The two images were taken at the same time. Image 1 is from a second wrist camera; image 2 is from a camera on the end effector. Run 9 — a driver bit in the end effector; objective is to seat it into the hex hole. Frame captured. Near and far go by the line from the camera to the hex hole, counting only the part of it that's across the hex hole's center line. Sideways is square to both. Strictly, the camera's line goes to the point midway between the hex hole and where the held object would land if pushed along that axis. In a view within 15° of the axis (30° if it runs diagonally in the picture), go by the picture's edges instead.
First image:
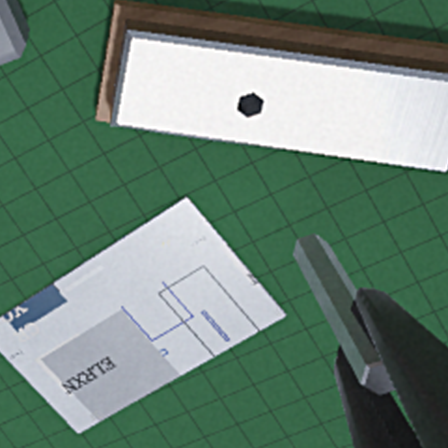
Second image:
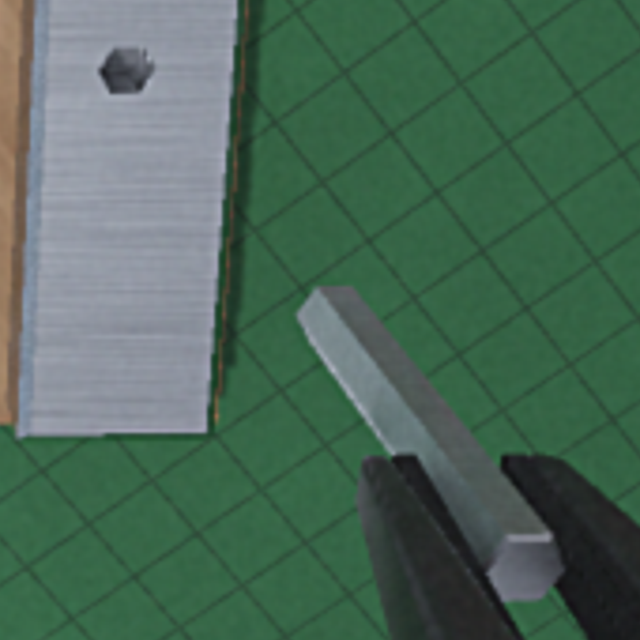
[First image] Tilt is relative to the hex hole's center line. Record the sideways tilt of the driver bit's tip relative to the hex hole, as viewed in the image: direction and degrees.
Left, 4°
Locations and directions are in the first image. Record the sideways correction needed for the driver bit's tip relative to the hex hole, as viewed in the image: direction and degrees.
Right, 4°
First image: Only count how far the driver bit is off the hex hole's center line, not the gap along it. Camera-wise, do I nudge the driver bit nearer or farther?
farther
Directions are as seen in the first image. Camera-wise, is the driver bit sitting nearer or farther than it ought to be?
nearer
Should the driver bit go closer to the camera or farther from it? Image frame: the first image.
Farther
